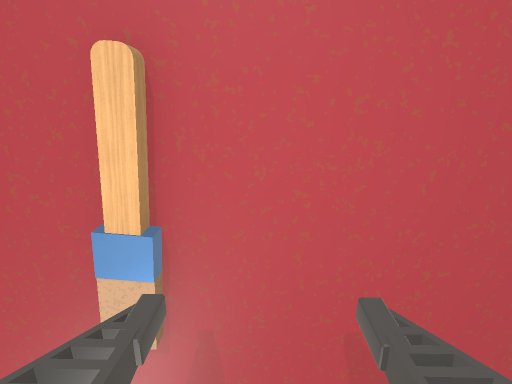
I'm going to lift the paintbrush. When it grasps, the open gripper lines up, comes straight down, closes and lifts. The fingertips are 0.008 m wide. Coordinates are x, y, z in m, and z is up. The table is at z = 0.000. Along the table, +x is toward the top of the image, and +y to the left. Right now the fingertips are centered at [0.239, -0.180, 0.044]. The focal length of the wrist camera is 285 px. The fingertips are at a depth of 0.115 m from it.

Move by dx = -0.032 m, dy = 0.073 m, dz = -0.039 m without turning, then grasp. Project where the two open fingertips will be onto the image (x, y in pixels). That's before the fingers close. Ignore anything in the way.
[67, 305] and [200, 307]

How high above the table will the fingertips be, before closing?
0.005 m

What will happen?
It's held firmly, and lifts cleanly.

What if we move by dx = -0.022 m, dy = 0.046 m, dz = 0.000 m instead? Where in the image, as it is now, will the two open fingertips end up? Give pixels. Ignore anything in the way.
[65, 346] and [243, 350]

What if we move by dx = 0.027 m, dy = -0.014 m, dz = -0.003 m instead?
[197, 240] and [396, 243]

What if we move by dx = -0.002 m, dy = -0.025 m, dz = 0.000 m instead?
[227, 309] and [418, 312]

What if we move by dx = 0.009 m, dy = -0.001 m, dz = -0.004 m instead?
[169, 278] and [358, 281]
